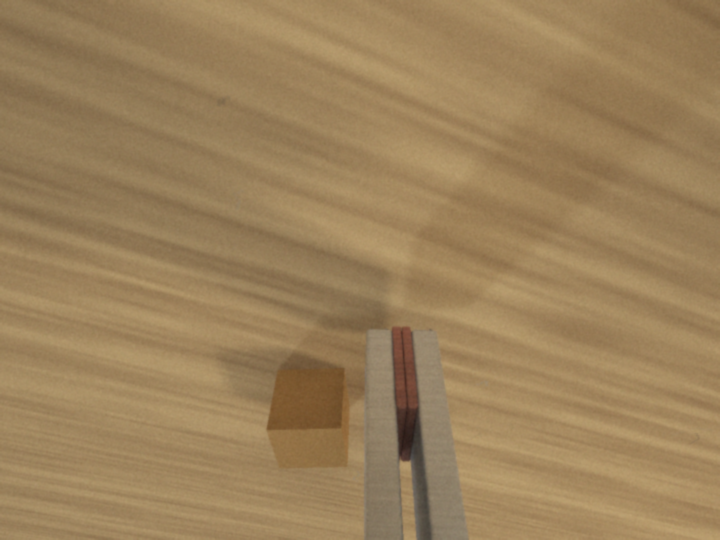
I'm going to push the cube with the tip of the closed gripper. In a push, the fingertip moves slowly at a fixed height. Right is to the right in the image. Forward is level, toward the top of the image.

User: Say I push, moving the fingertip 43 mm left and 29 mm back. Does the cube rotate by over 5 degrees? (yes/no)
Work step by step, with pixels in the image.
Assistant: The push goes from (398, 355) to (254, 415).
In the image, it goes mostly left.
The center of mass is at (312, 417). Projected to the push's height, it's at (311, 424).
The push's line passes above the center of mass.
Pushing left, above the center of mass, turns it counterclockwise.
Answer: yes

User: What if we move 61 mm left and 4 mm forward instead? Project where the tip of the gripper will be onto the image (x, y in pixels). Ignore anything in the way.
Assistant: (167, 342)

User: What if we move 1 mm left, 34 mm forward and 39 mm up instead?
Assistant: (417, 400)
